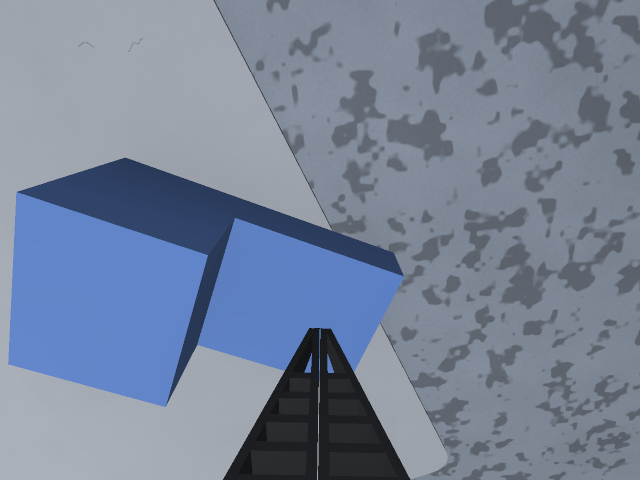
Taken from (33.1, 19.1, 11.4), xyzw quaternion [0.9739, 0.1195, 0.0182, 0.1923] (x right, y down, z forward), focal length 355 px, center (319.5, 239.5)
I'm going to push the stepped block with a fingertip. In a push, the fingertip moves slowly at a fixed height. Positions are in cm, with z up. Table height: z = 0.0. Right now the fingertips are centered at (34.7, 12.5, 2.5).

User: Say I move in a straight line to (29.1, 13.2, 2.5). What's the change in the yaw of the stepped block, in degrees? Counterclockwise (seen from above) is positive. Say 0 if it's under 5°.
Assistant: 0

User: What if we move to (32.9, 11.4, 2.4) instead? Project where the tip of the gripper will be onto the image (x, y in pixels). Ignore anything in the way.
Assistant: (258, 352)

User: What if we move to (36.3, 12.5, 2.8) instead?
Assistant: (374, 354)

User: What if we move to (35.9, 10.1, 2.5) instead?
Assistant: (340, 399)

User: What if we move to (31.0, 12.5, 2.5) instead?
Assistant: (199, 310)

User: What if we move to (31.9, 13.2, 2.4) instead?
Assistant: (235, 297)

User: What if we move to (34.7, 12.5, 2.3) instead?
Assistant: (320, 332)
